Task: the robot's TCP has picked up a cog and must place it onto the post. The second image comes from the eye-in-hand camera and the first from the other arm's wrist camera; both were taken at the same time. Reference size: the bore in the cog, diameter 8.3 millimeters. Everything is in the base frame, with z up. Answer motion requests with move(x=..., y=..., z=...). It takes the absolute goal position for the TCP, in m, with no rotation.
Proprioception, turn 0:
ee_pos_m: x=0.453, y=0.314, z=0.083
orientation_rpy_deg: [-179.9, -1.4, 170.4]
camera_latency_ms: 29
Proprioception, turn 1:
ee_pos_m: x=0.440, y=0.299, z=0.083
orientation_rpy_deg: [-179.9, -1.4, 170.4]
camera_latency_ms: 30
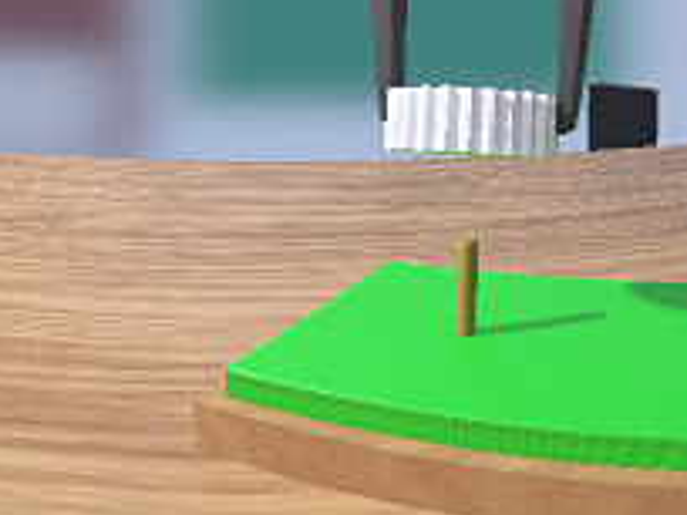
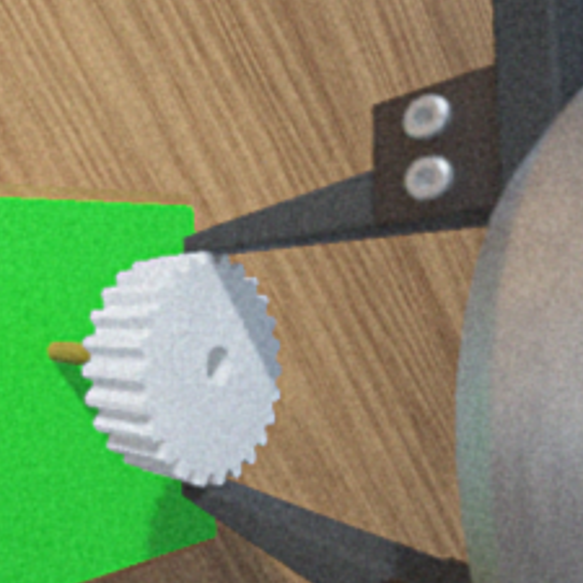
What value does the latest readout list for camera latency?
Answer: 30 ms
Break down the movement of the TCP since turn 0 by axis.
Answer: x=-0.013, y=-0.015, z=0.000
